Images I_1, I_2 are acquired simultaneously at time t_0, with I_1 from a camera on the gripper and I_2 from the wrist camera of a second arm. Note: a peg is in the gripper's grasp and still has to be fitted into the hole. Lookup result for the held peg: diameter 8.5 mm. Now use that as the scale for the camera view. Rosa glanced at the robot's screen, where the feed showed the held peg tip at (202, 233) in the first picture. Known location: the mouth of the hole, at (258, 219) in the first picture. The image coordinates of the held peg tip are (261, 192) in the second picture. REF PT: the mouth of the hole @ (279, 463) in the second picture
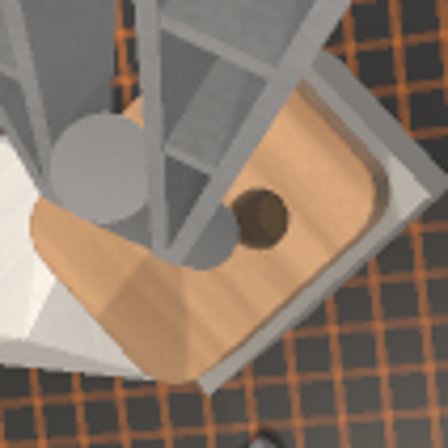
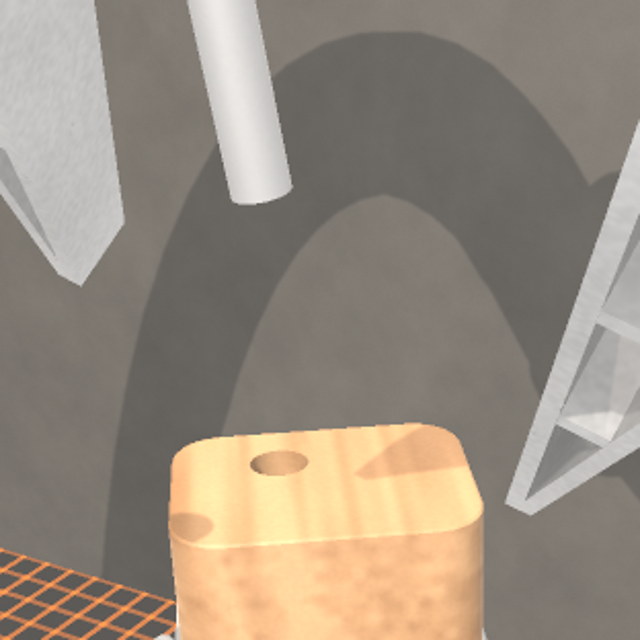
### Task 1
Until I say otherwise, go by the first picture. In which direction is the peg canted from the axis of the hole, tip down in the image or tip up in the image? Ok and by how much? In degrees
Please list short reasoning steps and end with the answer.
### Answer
Tip at (202, 233)
50 mm back along its center line: (124, 181)
If it were straight, that would be at (85, 262)
The difference has a component of 80.3 px up in the image
At about 12.14 px/mm, that's 80.3 / 12.14 = 6.6 mm
Its back end leans asin(6.6 / 50) = 8° that way, so its tip points down in the image
=> 8° down

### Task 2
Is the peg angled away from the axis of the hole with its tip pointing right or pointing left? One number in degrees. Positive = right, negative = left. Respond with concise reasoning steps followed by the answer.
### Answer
Tip at (202, 233)
50 mm back along its center line: (124, 181)
If it were straight, that would be at (85, 262)
The difference has a component of 37.4 px right
At about 11.69 px/mm, that's 37.4 / 11.69 = 3.2 mm
Its back end leans asin(3.2 / 50) = 4° that way, so its tip points left
=> -4

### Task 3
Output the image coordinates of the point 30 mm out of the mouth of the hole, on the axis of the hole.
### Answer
(219, 228)

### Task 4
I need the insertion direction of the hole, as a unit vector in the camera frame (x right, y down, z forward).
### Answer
[0.24, -0.13, 0.96]

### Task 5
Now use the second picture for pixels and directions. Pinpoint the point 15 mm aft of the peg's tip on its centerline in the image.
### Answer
(238, 83)

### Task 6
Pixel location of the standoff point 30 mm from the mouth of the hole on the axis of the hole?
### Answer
(266, 269)

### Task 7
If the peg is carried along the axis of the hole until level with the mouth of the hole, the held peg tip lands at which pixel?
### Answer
(279, 462)

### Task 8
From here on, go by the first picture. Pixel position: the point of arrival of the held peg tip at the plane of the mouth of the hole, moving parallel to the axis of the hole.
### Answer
(257, 220)
